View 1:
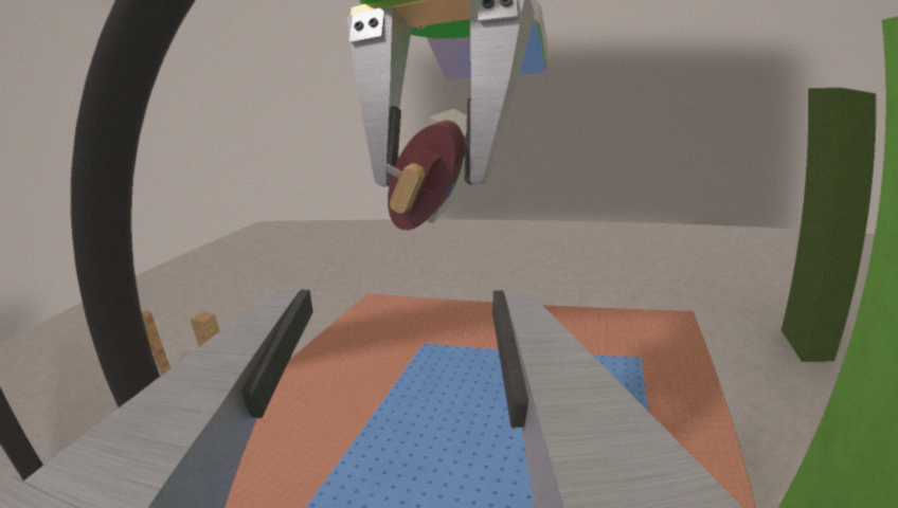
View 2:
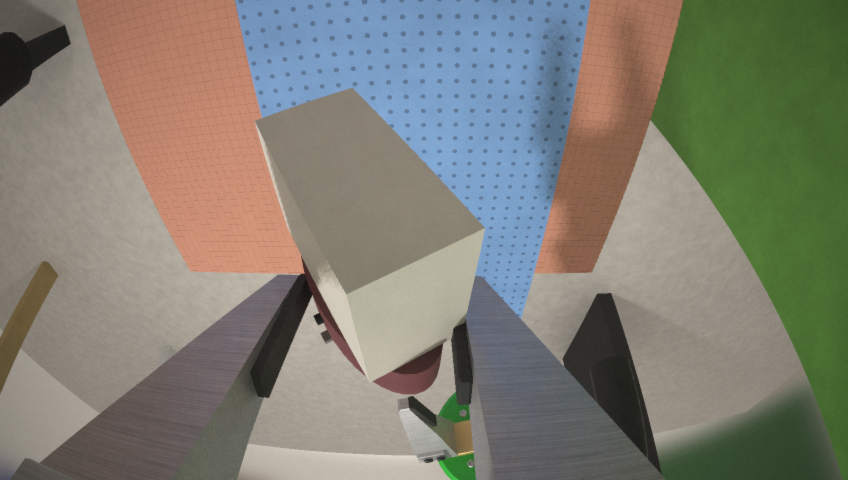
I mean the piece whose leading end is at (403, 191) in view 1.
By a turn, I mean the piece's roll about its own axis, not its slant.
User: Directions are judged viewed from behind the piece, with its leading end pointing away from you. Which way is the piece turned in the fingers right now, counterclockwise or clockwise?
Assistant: Counterclockwise

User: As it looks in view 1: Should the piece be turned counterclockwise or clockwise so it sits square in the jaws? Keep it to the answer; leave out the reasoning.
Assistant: Counterclockwise

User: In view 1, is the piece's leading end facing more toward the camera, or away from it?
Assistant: Toward
